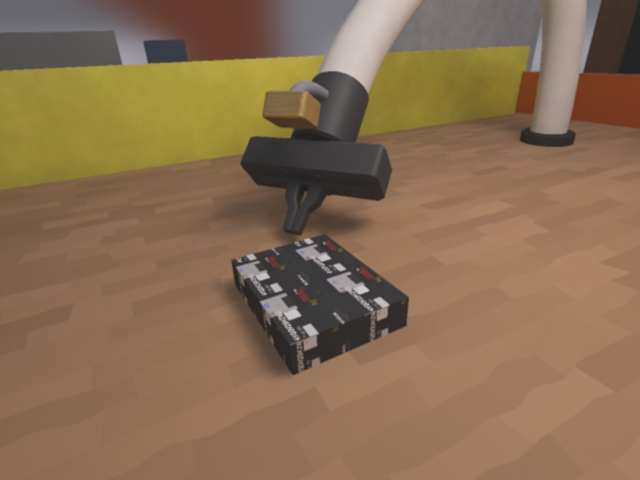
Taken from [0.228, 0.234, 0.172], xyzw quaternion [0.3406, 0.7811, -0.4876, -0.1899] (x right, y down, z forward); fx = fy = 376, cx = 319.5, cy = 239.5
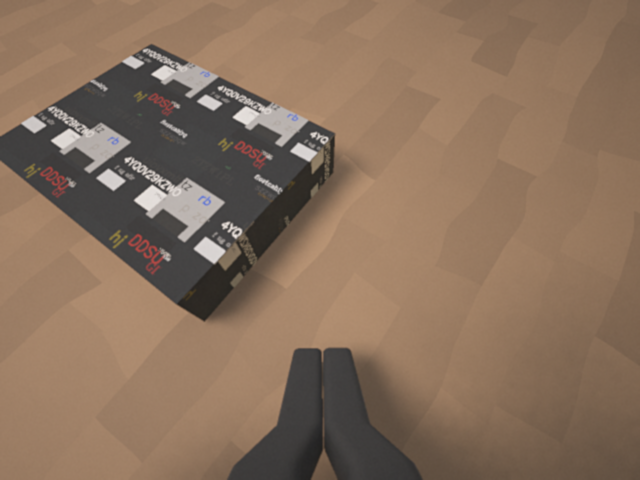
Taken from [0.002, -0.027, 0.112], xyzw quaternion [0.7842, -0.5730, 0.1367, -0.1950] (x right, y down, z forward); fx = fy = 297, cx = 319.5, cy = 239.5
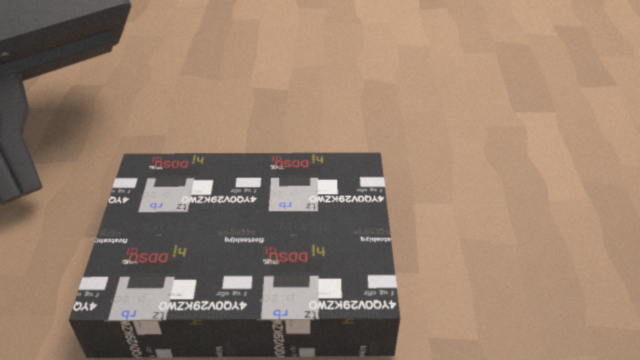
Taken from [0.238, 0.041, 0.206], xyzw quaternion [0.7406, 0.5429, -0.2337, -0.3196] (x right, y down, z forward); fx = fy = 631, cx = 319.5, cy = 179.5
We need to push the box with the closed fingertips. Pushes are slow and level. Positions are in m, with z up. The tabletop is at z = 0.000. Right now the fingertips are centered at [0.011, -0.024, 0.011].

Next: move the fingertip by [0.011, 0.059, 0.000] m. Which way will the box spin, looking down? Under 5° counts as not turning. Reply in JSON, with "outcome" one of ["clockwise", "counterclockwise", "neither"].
{"outcome": "clockwise"}

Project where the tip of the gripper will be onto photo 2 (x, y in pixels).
[175, 278]

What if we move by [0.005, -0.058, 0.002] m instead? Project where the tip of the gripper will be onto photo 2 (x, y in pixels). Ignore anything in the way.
[520, 411]
